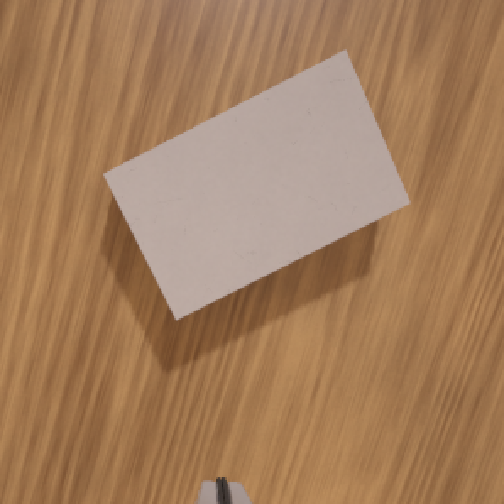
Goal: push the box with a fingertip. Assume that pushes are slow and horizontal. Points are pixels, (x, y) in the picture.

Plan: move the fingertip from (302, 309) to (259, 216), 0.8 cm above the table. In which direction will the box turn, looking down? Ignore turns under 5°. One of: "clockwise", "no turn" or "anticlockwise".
no turn
